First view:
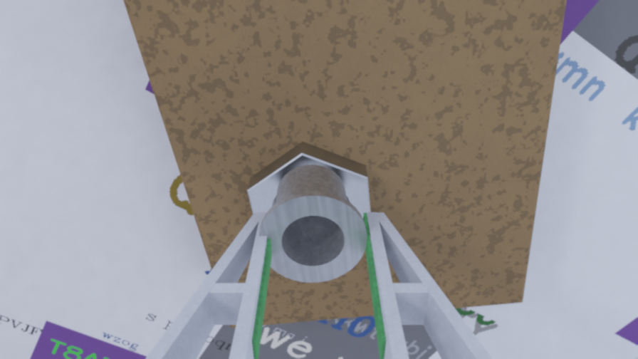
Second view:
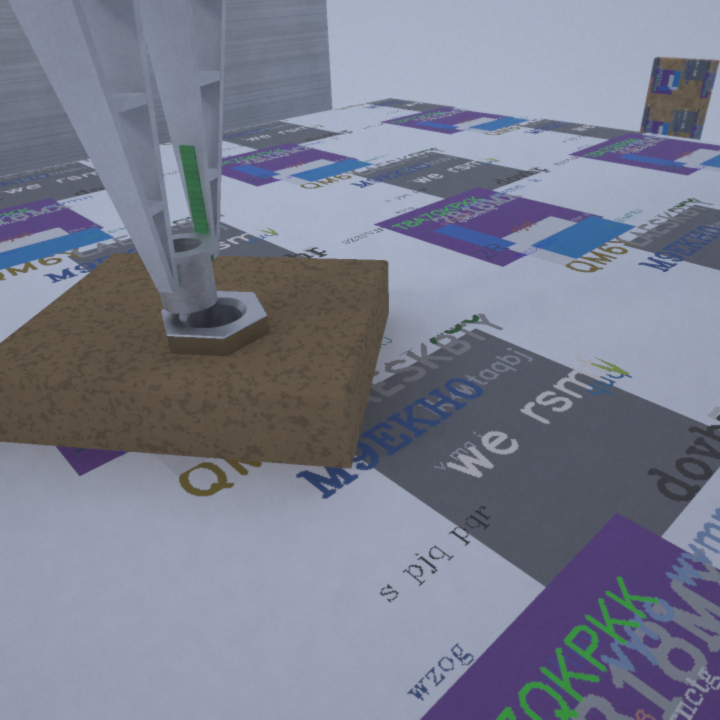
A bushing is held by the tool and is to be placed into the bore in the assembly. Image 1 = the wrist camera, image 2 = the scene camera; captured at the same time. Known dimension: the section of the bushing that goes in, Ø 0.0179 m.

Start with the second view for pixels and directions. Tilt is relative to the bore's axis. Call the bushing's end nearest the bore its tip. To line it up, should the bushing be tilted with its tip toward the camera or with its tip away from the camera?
Tilt it 2° with its tip away from the camera.

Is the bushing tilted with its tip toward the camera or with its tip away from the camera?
It's tilted 2° with its tip toward the camera.

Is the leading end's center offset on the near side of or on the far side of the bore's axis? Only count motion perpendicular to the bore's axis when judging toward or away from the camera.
Far side

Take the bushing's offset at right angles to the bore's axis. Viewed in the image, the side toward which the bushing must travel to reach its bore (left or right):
Right

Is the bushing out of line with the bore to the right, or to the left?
left
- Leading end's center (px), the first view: (311, 195)
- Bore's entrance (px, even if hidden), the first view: (311, 213)
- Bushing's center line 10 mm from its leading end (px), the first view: (312, 217)
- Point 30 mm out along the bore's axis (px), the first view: (309, 293)
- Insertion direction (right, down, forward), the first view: [0.00, -0.52, 0.86]
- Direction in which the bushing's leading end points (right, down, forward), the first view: [-0.04, -0.50, 0.87]
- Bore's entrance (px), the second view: (213, 312)
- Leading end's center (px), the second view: (190, 301)
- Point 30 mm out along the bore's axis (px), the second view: (197, 224)
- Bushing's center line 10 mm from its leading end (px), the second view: (184, 273)
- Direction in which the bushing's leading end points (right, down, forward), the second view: [0.05, 0.87, 0.49]
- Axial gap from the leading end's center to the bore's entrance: 2.9 mm
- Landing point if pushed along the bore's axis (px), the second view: (192, 309)
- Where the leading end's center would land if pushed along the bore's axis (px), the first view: (311, 189)
